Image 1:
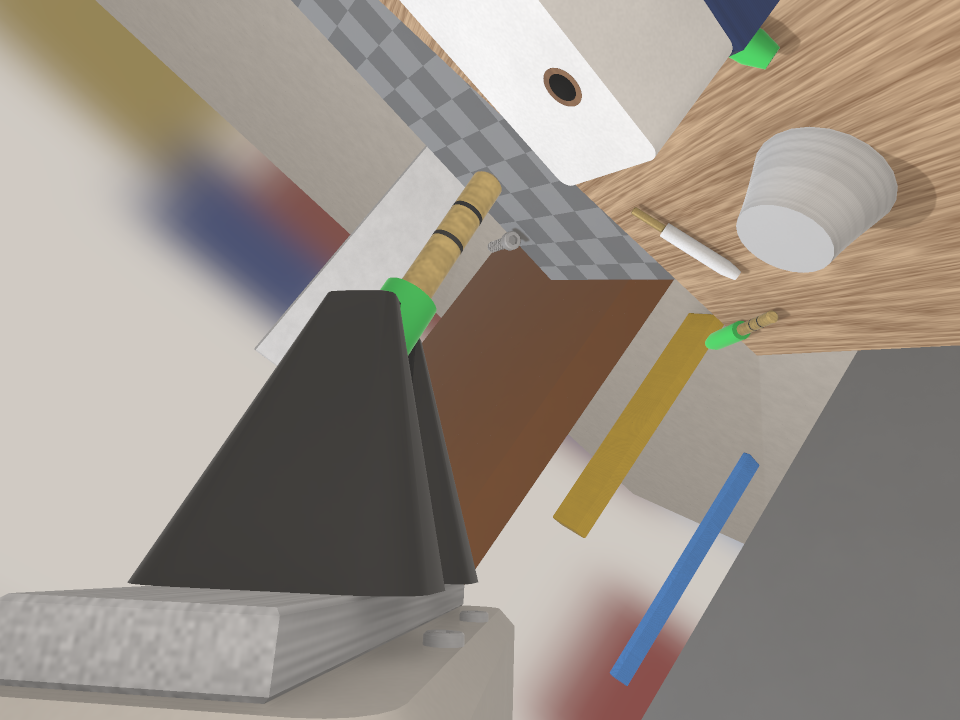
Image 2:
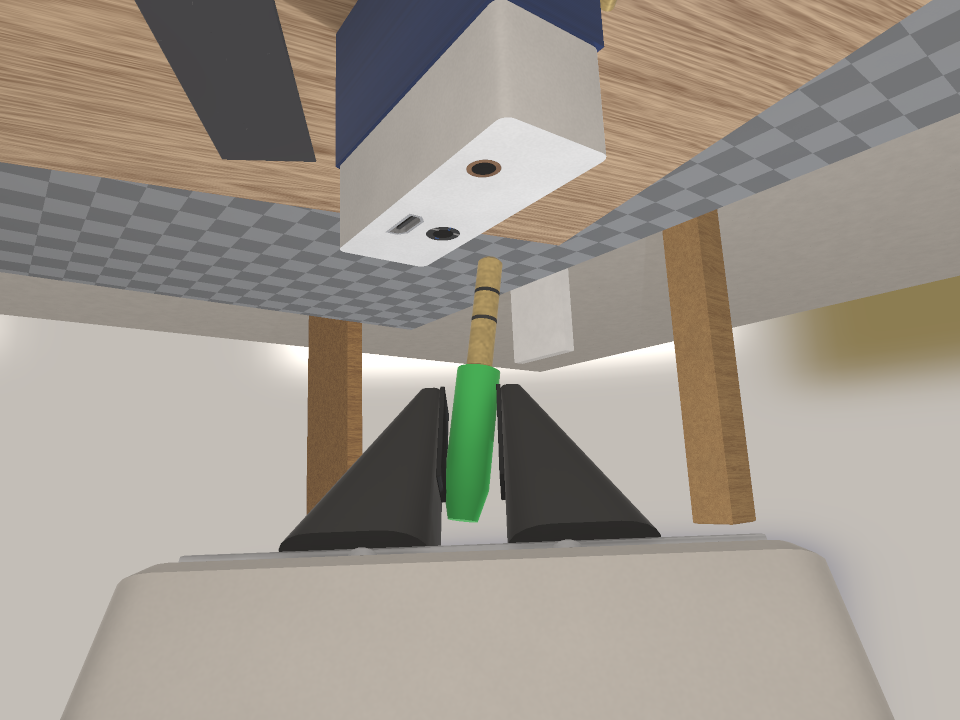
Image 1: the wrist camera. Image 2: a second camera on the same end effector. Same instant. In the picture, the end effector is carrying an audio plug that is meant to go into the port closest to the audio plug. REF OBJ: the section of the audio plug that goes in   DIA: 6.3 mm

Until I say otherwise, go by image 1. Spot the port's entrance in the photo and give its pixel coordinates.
(562, 87)

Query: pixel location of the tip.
(489, 180)

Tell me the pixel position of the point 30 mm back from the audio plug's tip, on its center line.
(411, 296)

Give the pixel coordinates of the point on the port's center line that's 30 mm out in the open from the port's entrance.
(476, 194)

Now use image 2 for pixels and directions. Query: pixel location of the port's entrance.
(483, 168)

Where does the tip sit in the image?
(490, 260)

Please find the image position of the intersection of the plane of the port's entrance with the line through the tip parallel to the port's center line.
(486, 168)

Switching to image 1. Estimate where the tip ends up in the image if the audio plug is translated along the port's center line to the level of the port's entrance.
(562, 89)

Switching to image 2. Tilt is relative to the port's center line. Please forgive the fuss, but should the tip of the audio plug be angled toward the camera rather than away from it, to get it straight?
Yes

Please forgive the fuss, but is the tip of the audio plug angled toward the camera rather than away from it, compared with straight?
No

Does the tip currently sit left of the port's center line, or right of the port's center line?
Right

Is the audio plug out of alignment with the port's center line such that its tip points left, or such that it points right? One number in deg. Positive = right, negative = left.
8
